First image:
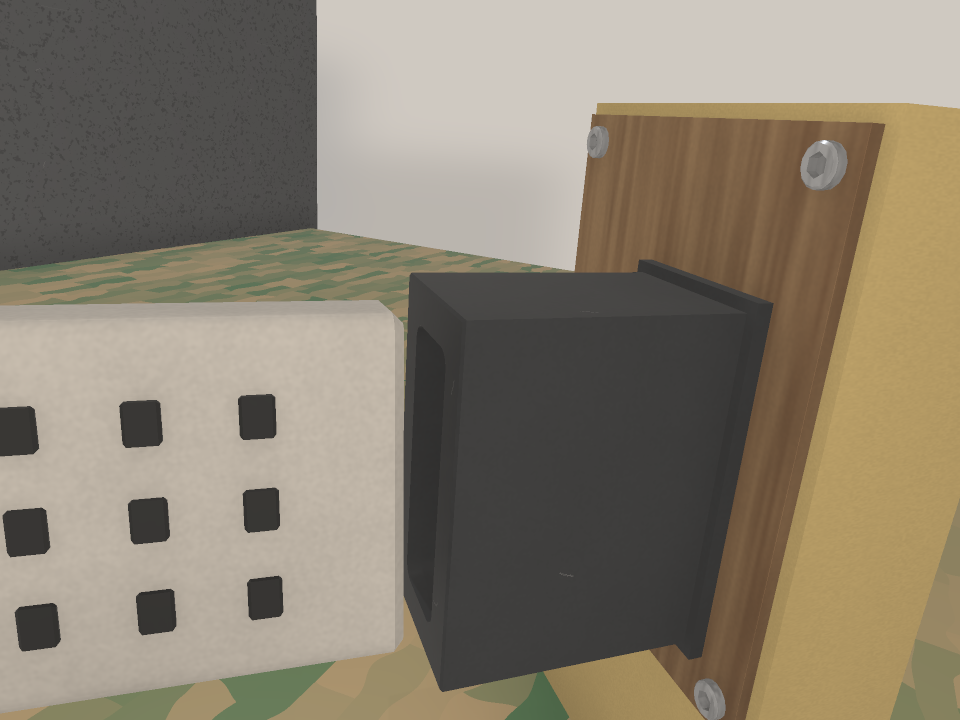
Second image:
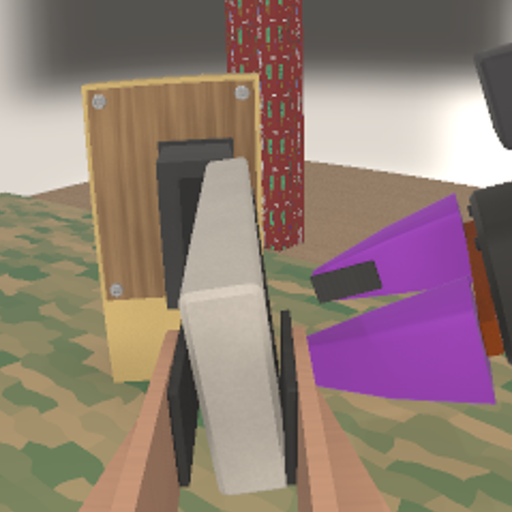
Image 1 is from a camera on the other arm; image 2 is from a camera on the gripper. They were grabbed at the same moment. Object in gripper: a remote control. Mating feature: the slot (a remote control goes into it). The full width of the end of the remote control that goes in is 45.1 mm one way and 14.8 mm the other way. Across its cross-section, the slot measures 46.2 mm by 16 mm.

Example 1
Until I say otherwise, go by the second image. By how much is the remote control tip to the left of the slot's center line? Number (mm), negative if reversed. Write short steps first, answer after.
Tip at x=235, y=218, slot at x=198, y=236
Gap along the axis ≈ 8.1 mm
Pushed straight in, it lands at x=234, y=213
Its miss has a component of 36.1 px right
Scale that way ≈ 2.63 px/mm
Offset = 36.1 / 2.63 = 13.7 mm
Answer: -13.7
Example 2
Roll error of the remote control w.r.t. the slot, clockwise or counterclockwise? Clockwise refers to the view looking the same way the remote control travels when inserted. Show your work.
Across its tip, its midline runs from x=218, y=221 to x=251, y=216
Matched to the slot, that would run from x=218, y=219 to x=251, y=218
So it's rolled about 6° counterclockwise
Answer: Counterclockwise
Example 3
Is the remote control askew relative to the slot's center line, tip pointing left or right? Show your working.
Tip at x=235, y=218
50 mm back along its center line: x=236, y=263
If it were straight, that would be at x=244, y=260
The difference has a component of 8.3 px left
At about 3.4 px/mm, that's 8.3 / 3.4 = 2.4 mm
Its tail end leans asin(2.4 / 50) = 3° that way, so its tip points right
Answer: Right
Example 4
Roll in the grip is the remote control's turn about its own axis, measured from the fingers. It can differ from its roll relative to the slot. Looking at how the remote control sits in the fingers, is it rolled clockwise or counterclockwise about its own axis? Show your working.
Across its tip, its midline runs from x=218, y=221 to x=251, y=216
Square in the fingers, that would run from x=218, y=219 to x=251, y=218
So it's rolled about 7° counterclockwise
Answer: Counterclockwise
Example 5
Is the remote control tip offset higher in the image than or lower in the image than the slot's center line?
Higher
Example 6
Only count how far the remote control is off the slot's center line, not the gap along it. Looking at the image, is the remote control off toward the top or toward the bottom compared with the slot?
It's off toward the top of the image.
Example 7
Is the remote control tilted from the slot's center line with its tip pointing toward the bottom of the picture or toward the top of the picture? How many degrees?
Up, 1°
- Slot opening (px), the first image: x=423, y=476
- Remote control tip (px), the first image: x=395, y=473
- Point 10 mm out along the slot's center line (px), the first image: x=360, y=482
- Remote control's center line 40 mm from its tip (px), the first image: x=56, y=502
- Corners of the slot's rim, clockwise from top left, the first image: x=417, y=321, x=446, y=352, x=430, y=630, x=406, y=571
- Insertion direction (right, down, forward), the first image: [0.94, -0.04, 0.33]
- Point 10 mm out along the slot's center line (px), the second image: x=198, y=244
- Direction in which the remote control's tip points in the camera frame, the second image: [-0.06, -0.43, 0.90]
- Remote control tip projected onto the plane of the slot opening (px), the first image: x=453, y=467
